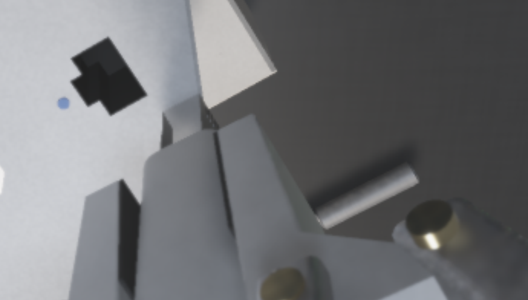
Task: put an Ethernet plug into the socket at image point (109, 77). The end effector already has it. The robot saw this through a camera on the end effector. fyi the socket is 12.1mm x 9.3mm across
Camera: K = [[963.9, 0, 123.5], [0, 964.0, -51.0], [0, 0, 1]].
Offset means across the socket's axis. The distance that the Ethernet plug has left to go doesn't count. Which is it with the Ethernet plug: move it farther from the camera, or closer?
Move it closer to the camera, 9.9 mm.

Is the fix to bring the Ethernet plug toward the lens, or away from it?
Toward the lens, 9.9 mm.

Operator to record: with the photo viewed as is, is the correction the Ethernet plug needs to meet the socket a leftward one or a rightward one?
Leftward

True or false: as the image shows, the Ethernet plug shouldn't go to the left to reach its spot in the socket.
False

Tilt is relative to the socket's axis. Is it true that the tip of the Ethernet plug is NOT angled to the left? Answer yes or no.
yes

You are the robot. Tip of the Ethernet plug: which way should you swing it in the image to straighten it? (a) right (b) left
b

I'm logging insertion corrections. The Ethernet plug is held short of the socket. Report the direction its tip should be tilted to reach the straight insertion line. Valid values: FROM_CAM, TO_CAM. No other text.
TO_CAM

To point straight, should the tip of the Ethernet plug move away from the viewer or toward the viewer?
toward
